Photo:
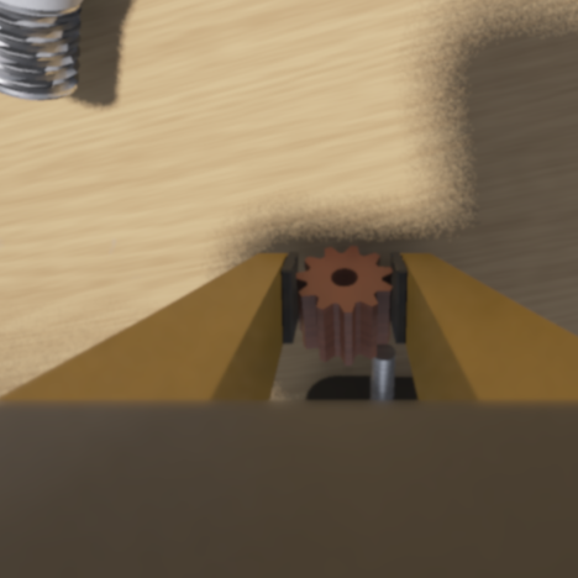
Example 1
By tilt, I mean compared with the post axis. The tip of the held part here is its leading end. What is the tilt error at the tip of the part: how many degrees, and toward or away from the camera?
3° away from the camera
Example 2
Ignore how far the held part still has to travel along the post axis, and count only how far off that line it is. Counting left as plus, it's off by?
9.6 mm
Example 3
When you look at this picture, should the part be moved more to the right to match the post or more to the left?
right
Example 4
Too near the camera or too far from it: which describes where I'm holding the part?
Too far from it.
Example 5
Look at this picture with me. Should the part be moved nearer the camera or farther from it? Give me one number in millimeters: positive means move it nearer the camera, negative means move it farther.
+4.4 mm
